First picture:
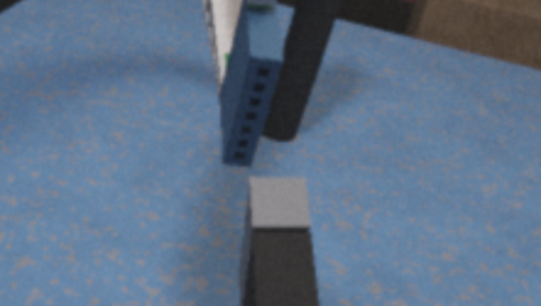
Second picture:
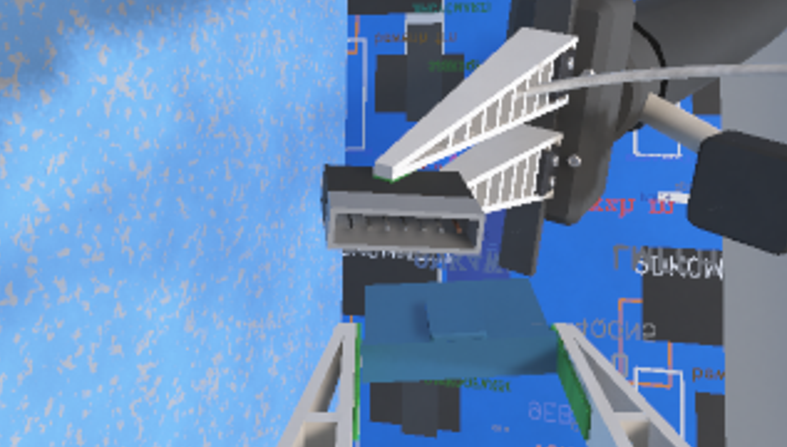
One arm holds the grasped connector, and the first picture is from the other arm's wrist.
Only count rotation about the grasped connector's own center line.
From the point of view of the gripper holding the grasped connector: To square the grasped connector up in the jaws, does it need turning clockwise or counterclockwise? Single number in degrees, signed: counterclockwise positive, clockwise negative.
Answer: -3
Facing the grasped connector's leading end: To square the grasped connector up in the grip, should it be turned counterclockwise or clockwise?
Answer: Counterclockwise
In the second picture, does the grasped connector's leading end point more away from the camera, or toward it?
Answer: Away
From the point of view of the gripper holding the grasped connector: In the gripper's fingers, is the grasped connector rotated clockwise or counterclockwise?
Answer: Counterclockwise
